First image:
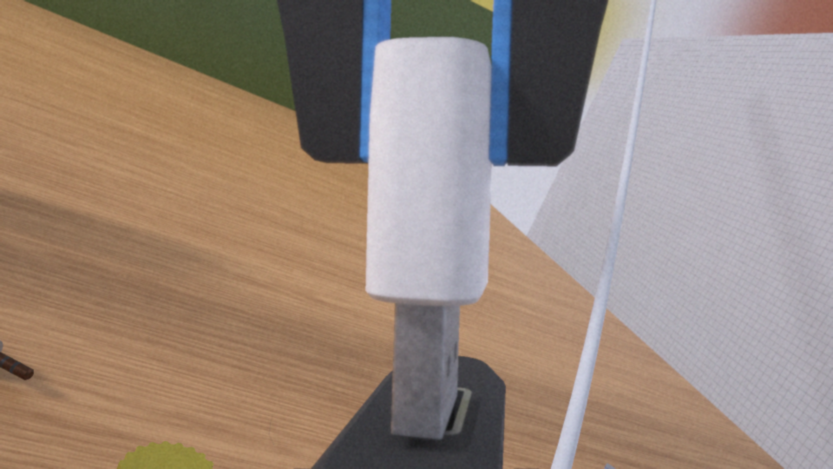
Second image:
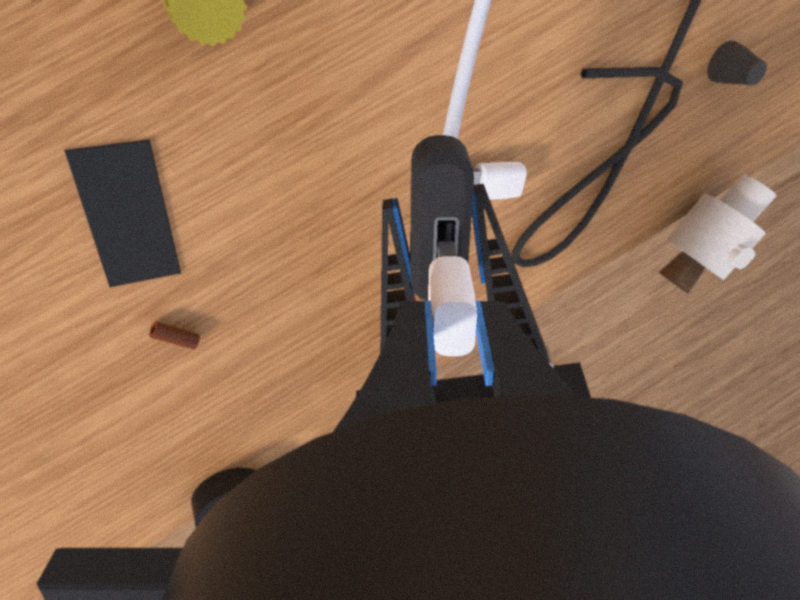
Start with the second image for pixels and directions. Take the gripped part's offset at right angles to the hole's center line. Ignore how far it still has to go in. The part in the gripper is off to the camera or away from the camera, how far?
Away from the camera, 5.4 mm.
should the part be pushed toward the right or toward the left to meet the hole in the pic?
toward the right
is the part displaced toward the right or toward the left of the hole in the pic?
toward the left
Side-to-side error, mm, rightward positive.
-0.9 mm
